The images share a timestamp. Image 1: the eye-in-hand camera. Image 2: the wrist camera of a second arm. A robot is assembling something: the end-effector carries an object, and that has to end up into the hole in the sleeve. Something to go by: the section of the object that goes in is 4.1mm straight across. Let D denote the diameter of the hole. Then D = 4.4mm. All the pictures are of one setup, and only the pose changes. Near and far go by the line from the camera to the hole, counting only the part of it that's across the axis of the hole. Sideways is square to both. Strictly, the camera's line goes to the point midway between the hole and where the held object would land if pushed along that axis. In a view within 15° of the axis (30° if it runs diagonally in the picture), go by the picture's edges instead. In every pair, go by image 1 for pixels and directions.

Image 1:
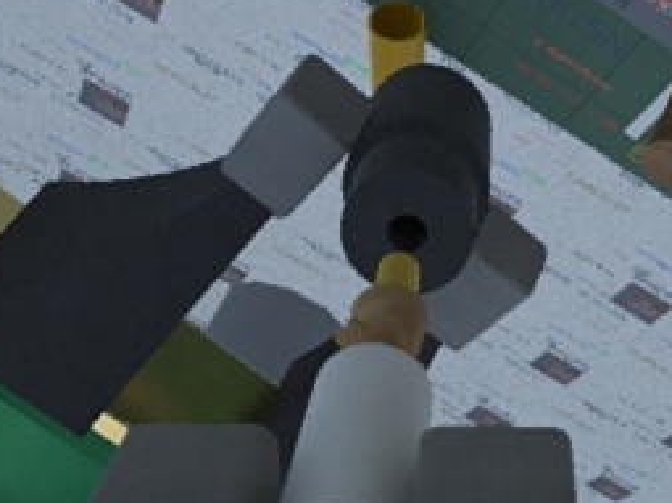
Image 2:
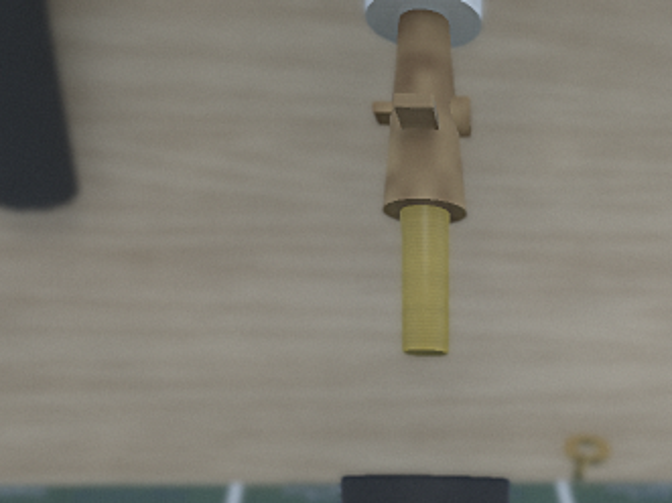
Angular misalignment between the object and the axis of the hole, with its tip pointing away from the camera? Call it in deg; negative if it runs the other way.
0.0
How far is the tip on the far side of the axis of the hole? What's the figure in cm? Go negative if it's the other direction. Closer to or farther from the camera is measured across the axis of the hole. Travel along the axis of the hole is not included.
0.00
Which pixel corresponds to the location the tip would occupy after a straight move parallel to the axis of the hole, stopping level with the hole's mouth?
[406, 233]
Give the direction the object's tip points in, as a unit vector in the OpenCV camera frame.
[0.00, -0.47, 0.88]

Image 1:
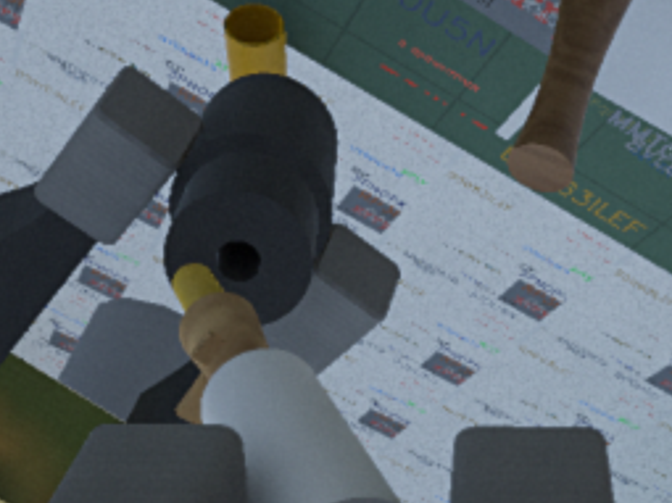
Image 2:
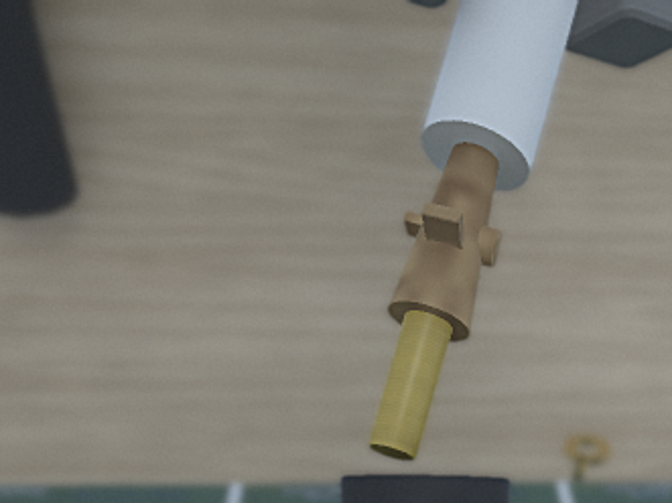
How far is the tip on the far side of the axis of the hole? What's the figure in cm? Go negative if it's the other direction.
0.28
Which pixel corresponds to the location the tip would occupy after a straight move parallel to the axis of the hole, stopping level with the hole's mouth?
[195, 275]
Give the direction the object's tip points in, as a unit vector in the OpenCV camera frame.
[-0.41, -0.43, 0.80]

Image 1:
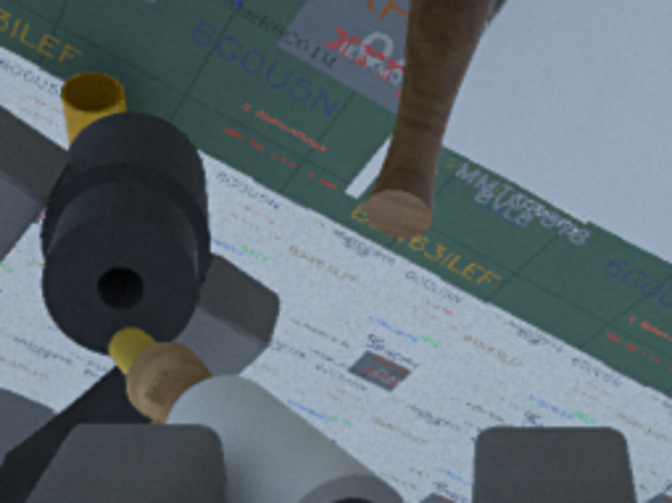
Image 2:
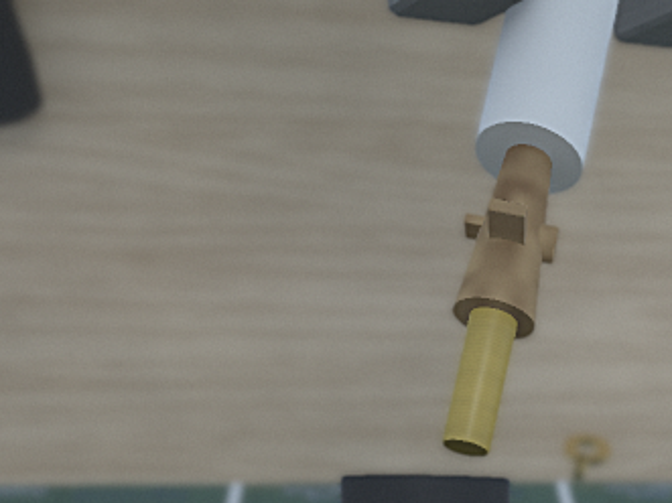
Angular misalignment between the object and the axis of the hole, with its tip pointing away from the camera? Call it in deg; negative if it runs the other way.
8.7
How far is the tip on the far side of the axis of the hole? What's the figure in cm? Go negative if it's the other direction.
0.52
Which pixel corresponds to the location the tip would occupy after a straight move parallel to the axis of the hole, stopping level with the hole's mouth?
[131, 339]
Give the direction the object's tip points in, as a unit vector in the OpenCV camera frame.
[-0.53, -0.29, 0.80]
